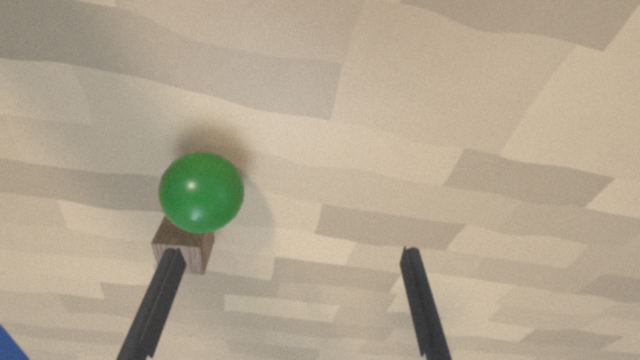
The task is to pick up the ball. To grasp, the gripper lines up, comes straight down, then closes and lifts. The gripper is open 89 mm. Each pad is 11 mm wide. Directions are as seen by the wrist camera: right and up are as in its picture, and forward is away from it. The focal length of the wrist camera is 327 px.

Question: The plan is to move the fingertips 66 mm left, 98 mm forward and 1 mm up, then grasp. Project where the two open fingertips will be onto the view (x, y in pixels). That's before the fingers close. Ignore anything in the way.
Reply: (148, 222) and (274, 222)

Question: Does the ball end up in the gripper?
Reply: No

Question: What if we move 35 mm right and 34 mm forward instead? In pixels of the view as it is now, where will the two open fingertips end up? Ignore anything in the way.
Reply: (279, 240) and (453, 240)

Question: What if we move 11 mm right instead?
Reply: (210, 256) and (428, 255)

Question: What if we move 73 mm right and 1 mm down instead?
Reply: (362, 257) and (579, 257)

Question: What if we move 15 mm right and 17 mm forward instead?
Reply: (231, 246) and (425, 246)
